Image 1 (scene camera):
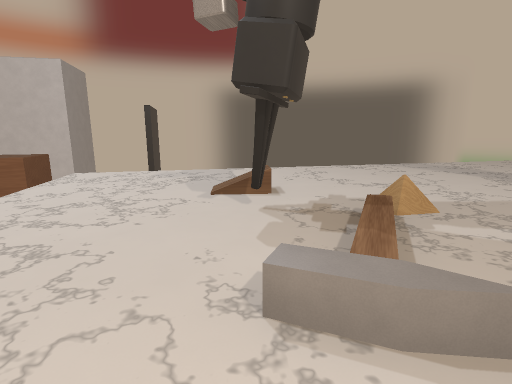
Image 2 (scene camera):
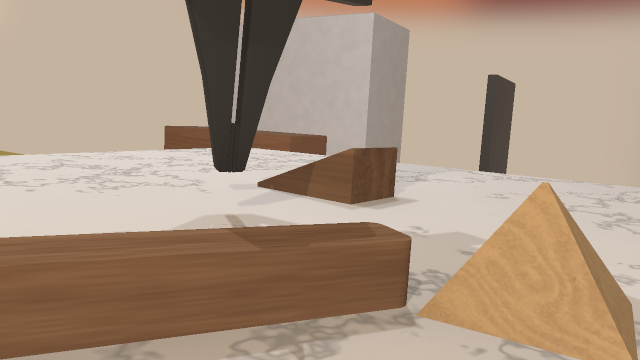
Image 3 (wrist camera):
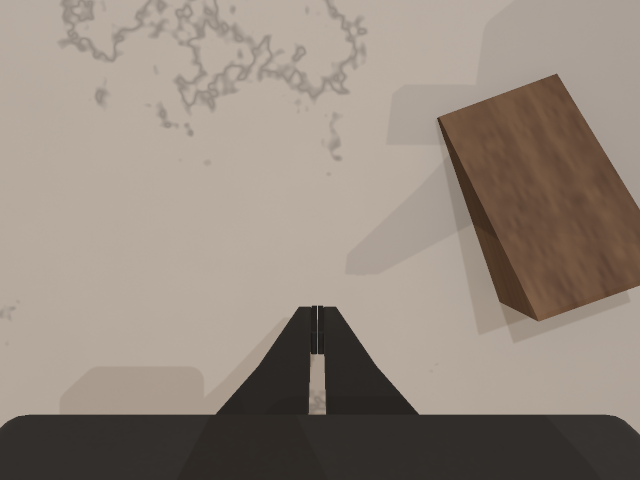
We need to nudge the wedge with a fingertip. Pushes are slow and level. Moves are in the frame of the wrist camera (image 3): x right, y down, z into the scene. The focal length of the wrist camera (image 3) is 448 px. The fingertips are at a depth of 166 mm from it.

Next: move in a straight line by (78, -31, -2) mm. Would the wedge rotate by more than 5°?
No.

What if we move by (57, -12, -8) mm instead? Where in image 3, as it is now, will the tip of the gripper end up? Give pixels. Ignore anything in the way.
(478, 284)

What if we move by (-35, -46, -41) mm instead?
(192, 175)
